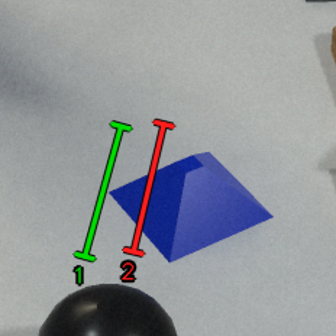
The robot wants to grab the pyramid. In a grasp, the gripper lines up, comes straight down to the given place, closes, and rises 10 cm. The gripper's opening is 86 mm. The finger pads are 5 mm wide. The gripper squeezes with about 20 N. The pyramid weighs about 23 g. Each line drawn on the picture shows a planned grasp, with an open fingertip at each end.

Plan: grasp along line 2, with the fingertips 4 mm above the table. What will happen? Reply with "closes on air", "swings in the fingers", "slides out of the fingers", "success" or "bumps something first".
slides out of the fingers
